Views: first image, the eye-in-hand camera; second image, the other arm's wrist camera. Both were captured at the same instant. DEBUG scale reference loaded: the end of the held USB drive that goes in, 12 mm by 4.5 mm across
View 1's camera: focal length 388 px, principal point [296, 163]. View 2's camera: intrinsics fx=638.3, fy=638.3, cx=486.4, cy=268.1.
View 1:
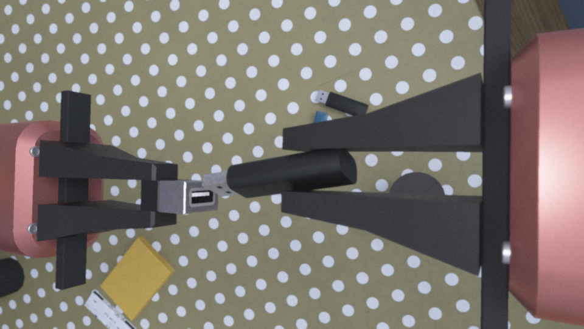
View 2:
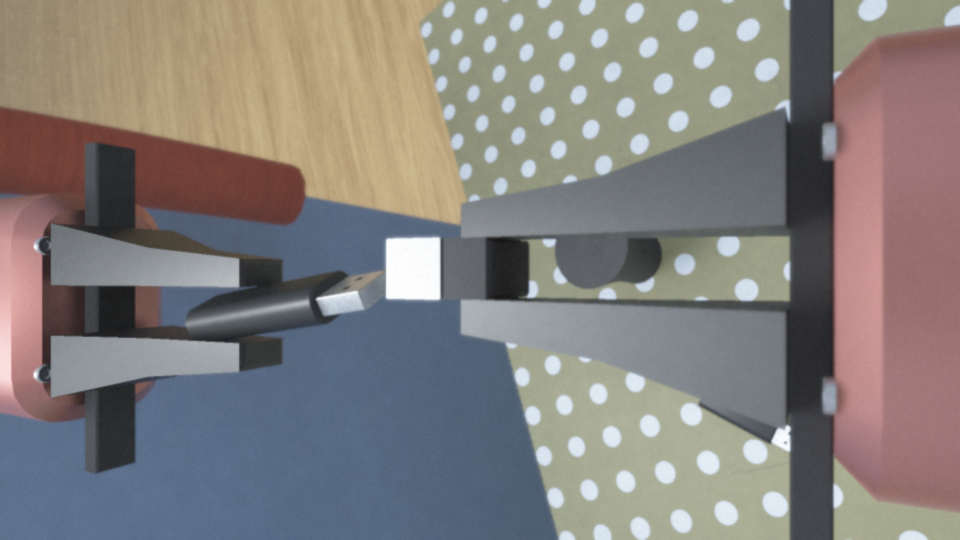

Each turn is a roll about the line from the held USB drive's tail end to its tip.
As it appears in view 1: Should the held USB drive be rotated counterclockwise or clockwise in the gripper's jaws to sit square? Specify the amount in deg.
Counterclockwise, 22°
